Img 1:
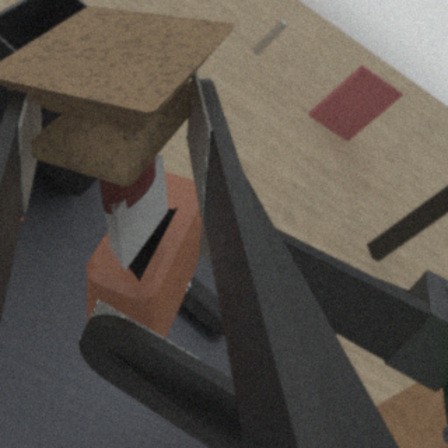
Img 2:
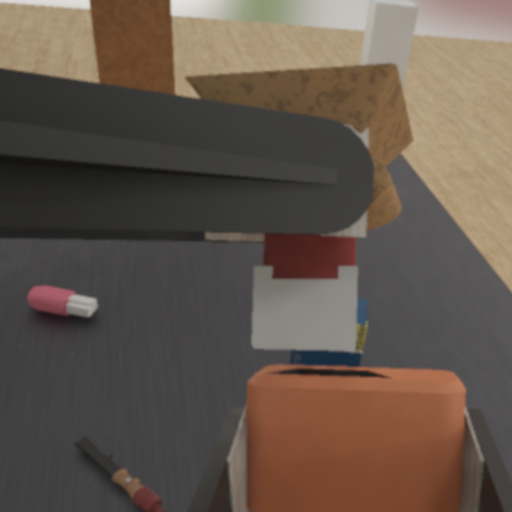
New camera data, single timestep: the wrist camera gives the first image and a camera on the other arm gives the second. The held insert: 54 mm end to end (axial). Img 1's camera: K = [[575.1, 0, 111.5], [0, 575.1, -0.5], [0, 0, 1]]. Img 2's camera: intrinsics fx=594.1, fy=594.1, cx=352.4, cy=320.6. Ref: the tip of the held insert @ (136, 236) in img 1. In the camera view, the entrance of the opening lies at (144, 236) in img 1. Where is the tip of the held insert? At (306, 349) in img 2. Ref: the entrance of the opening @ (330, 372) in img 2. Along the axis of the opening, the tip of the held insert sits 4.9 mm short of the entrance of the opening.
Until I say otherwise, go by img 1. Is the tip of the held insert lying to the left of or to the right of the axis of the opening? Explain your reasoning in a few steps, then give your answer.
Leading end at (136, 236), opening at (144, 236)
Gap along the axis ≈ 4.9 mm
Pushed straight in, it lands at (135, 250)
Its miss has a component of 7.9 px left
Scale that way ≈ 3.71 px/mm
Offset = 7.9 / 3.71 = 2.1 mm
Final answer: Left

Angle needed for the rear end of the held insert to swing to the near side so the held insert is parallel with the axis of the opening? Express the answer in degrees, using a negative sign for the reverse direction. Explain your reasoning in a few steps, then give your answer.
If it were straight, the held insert would be seen about 45° from end-on
It's seen about 48° from end-on
Its rear end leans 48 - 45 = 3° to the far side, so its leading end points to the near side
Final answer: 3

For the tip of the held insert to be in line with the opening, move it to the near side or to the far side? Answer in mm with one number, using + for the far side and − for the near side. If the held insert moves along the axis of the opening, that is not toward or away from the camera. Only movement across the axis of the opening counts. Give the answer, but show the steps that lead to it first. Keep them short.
Img 1: leading end at (136, 236), opening at (144, 236)
Img 2: leading end at (306, 349), opening at (330, 372)
Let g be the gap along the axis, d the offset away from img 1's camera, and s the offset to the right in img 1
s ≈ -2.1 mm
In img 1 it looks -0.1 mm out along the axis: 0.71 g + 0.71 d + 0.01 s = -0.1
In img 2 it looks -5.5 mm across the axis (right is positive): 0.97 d + 0.26 s = -5.5
Solving: g = 5.0 mm, d = -5.1 mm
Final answer: 5.1

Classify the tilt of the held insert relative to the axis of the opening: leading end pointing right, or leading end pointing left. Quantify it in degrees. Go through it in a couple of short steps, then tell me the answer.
Leading end at (136, 236)
50 mm back along its center line: (116, 65)
If it were straight, that would be at (142, 69)
The difference has a component of 27.1 px left
At about 4.33 px/mm, that's 27.1 / 4.33 = 6.3 mm
Its rear end leans asin(6.3 / 50) = 7° that way, so its leading end points right
Final answer: 7° right

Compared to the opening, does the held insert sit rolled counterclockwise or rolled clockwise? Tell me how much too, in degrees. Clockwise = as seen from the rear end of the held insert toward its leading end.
6° clockwise

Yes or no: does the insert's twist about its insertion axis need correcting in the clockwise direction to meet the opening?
No
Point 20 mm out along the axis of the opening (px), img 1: (147, 177)
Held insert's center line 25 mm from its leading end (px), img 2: (309, 240)
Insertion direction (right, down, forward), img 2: [-0.02, 1.00, 0.08]
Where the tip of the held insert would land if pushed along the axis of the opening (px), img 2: (306, 371)

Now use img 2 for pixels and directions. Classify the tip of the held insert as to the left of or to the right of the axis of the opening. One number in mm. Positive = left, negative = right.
5.5

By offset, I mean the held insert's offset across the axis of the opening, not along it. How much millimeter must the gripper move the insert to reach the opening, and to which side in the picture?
5.5 mm to the right

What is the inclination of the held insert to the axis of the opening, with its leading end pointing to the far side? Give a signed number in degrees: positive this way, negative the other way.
-8

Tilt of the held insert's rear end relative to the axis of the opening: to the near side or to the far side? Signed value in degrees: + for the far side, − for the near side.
8
